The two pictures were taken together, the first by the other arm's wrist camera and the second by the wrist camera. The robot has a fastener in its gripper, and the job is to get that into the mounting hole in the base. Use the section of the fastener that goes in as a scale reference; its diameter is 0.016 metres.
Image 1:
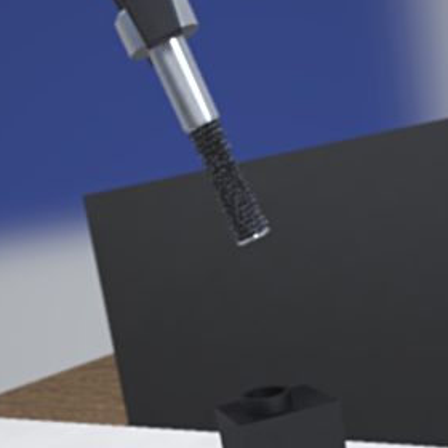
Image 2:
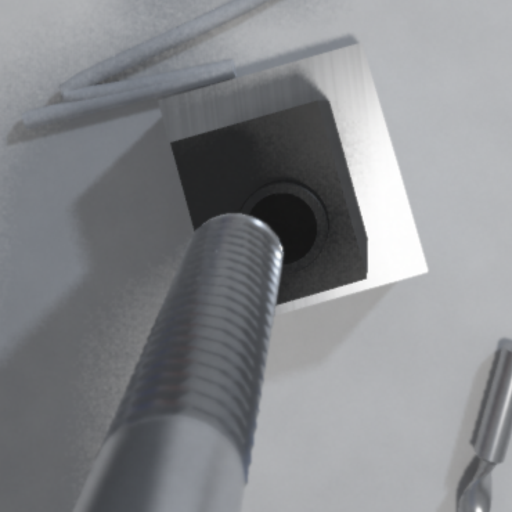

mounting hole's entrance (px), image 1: [265, 392]
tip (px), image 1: [254, 237]
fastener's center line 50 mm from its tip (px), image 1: [203, 127]
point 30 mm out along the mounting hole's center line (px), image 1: [254, 326]
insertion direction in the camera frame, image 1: [0.16, 0.97, 0.18]
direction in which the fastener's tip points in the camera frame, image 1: [0.42, 0.88, 0.20]
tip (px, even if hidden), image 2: [235, 256]
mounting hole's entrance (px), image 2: [281, 228]
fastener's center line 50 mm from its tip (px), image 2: [171, 472]
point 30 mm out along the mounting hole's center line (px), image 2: [266, 250]
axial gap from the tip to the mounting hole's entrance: 68.4 mm
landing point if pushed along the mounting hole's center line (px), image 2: [281, 204]
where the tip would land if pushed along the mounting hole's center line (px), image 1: [278, 390]
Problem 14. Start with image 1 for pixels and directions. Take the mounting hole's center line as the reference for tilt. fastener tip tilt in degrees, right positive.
16
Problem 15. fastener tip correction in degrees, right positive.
-16
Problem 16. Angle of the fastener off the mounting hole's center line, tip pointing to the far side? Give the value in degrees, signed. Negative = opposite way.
2
